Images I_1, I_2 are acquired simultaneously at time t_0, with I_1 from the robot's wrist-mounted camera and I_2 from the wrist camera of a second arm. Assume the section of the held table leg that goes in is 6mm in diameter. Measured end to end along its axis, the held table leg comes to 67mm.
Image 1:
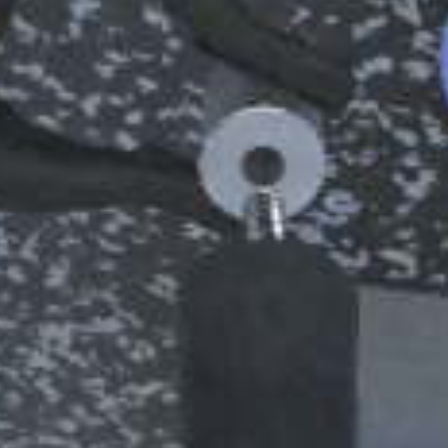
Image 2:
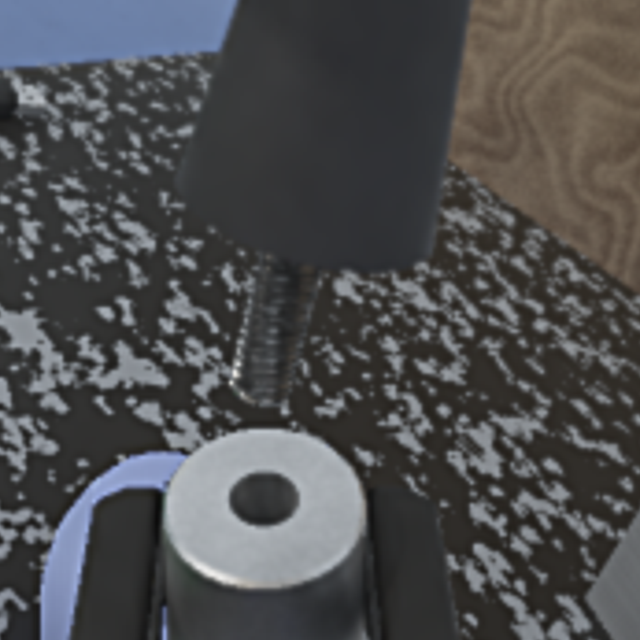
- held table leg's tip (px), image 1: (263, 204)
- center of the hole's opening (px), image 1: (262, 166)
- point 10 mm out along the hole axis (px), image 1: (263, 198)
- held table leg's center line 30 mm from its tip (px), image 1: (267, 383)
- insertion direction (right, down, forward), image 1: [-0.01, -0.27, 0.96]
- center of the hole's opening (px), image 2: (264, 498)
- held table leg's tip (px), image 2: (259, 389)
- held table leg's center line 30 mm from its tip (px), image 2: (335, 83)
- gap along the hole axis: 12 mm
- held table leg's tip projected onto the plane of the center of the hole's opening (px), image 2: (260, 499)
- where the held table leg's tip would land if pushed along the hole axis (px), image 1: (263, 164)
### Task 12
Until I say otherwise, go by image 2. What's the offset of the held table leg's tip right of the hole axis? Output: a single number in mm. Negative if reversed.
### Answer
0
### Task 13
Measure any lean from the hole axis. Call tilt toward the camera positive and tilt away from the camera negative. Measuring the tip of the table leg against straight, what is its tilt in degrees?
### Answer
+7°
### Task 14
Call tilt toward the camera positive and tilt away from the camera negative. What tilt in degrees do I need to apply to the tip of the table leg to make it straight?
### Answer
-7°
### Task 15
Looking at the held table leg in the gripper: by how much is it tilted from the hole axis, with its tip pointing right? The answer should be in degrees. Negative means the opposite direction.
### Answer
-14
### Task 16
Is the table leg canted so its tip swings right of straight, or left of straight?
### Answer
Left
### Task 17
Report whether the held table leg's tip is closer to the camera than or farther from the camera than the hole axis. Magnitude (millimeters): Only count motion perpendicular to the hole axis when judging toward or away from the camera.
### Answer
0 mm
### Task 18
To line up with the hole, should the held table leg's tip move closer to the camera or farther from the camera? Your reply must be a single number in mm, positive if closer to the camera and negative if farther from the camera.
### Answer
0
